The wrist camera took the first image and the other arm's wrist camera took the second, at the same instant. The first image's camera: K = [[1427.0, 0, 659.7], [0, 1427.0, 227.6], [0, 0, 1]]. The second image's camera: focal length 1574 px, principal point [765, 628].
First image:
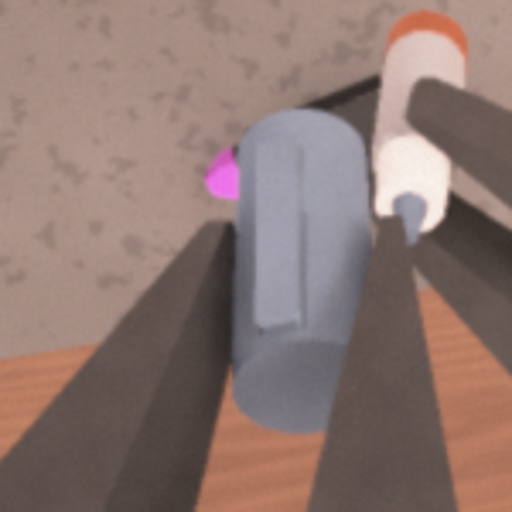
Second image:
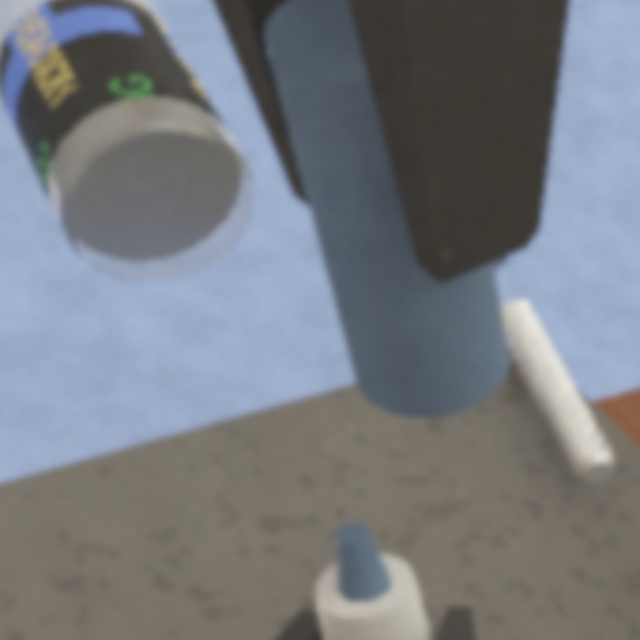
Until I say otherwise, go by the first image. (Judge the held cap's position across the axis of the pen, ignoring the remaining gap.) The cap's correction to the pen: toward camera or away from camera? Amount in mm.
Away from camera, 14.1 mm.
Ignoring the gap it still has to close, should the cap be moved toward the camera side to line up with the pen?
No
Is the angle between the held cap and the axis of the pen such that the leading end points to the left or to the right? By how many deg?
left, 8.2°
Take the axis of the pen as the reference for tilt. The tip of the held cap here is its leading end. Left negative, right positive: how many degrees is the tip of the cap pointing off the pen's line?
-8.2°
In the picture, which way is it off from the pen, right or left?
left
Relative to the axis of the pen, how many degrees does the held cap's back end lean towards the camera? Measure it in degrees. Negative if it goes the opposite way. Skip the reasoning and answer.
-4.2
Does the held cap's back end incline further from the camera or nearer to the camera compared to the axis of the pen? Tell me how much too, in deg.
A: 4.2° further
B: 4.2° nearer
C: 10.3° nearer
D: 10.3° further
A
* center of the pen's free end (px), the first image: [406, 236]
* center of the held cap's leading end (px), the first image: [302, 155]
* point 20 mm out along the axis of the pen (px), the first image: [395, 340]
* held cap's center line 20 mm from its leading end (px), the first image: [305, 274]
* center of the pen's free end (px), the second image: [352, 532]
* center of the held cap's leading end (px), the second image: [432, 366]
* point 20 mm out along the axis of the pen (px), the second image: [308, 344]
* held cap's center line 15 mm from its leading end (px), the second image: [406, 242]
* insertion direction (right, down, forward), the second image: [0.00, 0.73, 0.68]
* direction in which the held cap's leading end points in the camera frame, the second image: [-0.01, 0.61, 0.79]
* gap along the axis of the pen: 5.0 mm
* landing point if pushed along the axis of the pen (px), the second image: [440, 408]
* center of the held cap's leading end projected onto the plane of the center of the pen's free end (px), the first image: [307, 131]
